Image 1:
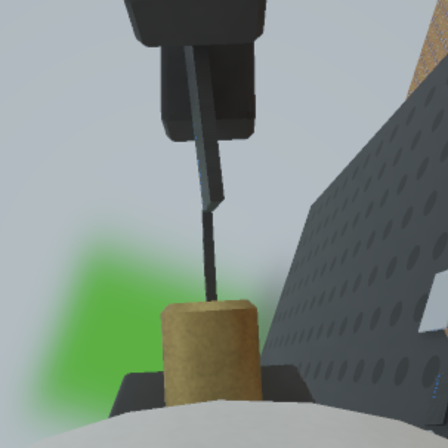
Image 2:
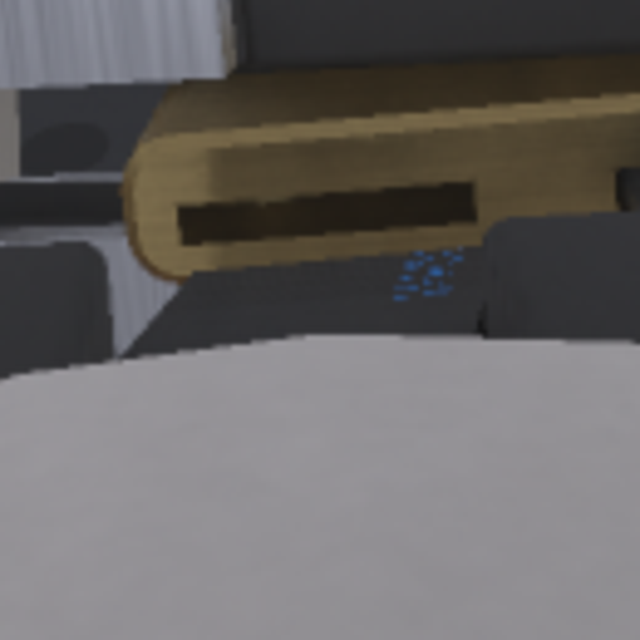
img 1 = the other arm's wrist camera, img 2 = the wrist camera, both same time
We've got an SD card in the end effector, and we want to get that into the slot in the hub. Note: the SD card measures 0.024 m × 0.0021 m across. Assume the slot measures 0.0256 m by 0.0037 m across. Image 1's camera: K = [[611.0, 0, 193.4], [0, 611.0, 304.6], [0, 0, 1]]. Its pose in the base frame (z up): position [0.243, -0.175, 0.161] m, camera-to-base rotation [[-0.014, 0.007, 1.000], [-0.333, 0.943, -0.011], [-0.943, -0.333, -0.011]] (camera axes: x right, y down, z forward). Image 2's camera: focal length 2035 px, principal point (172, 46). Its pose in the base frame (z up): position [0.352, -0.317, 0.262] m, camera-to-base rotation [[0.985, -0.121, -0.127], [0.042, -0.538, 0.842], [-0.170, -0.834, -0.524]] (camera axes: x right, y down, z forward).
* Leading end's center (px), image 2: (344, 270)
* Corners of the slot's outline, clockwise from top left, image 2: (175, 205), (474, 180), (477, 222), (180, 246)
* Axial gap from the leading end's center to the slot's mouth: 15.6 mm
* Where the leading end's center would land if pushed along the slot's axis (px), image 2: (348, 218)
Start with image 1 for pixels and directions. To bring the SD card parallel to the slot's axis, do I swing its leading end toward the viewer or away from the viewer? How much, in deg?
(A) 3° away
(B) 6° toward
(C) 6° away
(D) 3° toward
B
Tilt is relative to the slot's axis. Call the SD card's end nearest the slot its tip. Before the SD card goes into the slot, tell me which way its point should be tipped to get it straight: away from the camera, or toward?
Toward
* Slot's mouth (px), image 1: (214, 302)
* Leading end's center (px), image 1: (212, 207)
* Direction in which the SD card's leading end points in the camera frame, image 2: [0.21, -0.12, 0.97]
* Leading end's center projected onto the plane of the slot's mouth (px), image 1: (217, 302)
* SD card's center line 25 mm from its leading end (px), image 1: (194, 50)
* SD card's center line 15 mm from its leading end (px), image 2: (318, 319)
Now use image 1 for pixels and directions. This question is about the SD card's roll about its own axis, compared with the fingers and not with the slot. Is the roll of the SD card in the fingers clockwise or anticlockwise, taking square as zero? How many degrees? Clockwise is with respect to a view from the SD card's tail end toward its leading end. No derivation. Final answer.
Anticlockwise, 4°
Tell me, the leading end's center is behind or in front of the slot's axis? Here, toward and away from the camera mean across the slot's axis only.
Behind
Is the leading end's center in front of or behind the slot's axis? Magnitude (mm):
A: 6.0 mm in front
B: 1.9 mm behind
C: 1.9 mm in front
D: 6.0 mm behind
B
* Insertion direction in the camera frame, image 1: [0.05, 1.00, -0.01]
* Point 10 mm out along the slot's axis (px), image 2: (321, 245)
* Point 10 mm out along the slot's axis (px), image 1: (211, 239)
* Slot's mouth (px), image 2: (325, 214)
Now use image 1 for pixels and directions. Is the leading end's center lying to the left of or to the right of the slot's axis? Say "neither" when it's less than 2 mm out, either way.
neither
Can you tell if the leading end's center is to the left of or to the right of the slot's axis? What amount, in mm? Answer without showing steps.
Right, 0.6 mm
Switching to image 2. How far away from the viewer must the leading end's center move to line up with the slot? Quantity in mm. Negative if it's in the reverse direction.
-0.2
